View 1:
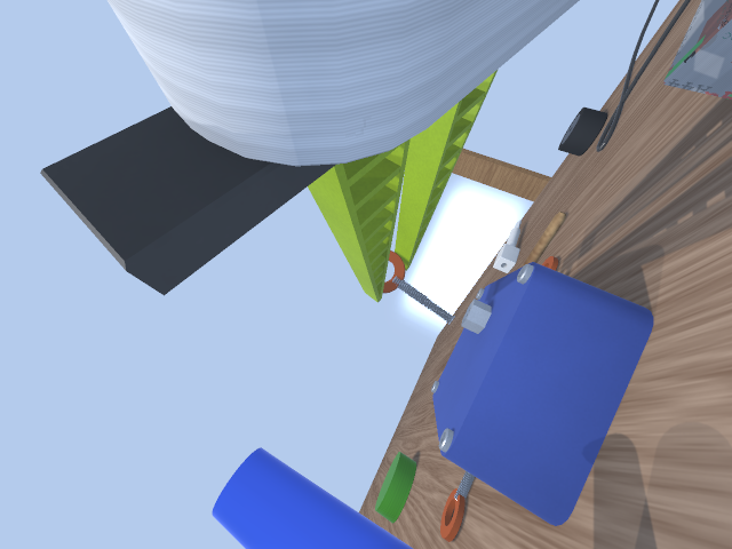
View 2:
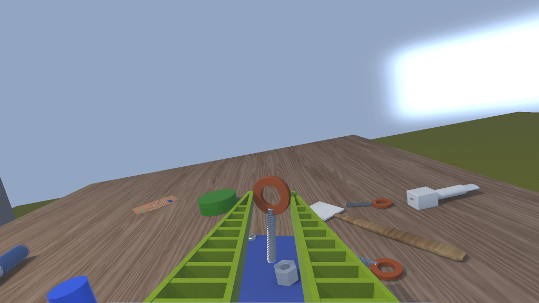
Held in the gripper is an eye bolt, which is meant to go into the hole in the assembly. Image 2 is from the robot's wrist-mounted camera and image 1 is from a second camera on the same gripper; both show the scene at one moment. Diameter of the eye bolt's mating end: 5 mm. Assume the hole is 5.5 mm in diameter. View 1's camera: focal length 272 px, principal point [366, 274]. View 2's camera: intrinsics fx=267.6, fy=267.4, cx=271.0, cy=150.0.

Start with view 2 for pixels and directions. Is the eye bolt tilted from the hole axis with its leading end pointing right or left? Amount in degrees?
10.3° left
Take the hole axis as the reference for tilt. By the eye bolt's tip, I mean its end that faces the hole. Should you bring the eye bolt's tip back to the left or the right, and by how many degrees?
The right, 10.3°
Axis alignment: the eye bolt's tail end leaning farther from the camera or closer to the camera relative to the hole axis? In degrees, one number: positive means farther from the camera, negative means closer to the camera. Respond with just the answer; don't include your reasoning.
-1.6
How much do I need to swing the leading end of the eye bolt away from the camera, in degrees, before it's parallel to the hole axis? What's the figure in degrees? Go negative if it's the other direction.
-1.6
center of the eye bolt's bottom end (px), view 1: [452, 320]
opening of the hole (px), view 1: [467, 312]
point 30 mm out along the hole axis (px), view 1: [406, 282]
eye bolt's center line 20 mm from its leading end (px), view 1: [414, 293]
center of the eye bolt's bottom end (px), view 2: [271, 260]
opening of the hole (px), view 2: [284, 266]
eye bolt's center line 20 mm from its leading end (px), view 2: [271, 227]
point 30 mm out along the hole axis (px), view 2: [275, 217]
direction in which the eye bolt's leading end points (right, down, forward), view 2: [0.00, 0.98, 0.19]
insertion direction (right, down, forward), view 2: [0.18, 0.97, 0.17]
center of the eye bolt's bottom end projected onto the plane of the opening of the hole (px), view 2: [272, 267]
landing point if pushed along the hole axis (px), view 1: [462, 325]
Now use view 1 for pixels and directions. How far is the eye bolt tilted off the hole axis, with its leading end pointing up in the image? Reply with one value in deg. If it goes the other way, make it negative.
-9.5
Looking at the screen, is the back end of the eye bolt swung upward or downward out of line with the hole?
upward
